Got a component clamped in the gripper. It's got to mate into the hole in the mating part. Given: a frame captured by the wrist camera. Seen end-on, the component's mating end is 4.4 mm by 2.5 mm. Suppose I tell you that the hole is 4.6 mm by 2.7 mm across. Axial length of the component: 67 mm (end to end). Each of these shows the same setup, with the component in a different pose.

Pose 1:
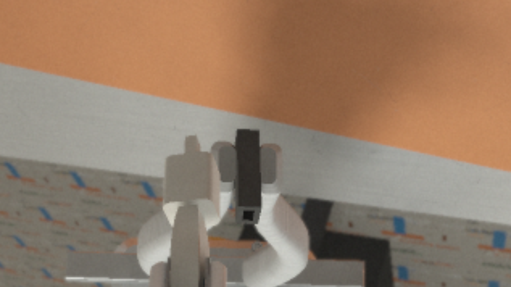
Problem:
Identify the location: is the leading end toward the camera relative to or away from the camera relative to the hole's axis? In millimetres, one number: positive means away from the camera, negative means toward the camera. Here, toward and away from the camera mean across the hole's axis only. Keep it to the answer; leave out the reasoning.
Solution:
-30
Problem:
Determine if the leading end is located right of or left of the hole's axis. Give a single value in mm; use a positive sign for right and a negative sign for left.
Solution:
-13
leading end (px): (193, 141)
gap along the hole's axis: 1 mm

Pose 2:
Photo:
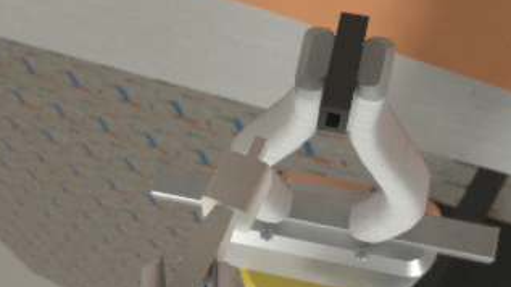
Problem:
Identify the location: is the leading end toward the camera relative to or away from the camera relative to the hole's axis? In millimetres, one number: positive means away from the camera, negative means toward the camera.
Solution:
11
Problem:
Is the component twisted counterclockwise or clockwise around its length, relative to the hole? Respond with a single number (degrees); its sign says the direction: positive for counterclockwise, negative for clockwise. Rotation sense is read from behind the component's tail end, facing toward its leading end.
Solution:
0
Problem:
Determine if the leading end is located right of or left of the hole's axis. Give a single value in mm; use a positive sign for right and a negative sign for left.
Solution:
-13
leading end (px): (261, 142)
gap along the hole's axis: 1 mm

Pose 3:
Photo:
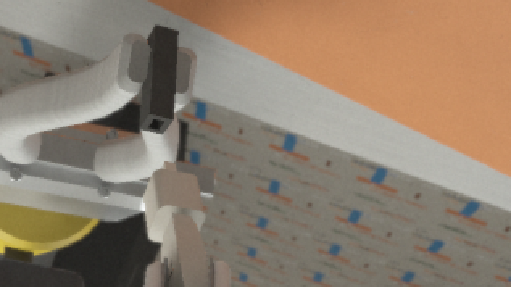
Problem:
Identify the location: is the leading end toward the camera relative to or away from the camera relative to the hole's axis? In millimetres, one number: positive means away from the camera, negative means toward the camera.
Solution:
-3
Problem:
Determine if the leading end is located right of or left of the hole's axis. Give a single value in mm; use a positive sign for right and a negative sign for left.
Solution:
3
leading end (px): (166, 169)
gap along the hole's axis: 13 mm

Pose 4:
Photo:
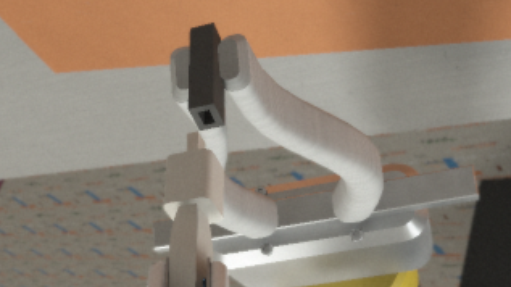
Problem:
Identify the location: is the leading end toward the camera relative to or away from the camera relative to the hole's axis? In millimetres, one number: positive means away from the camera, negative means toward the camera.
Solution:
-2
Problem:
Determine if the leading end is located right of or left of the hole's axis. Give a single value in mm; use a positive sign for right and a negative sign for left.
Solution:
-2
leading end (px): (196, 138)
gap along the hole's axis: 7 mm
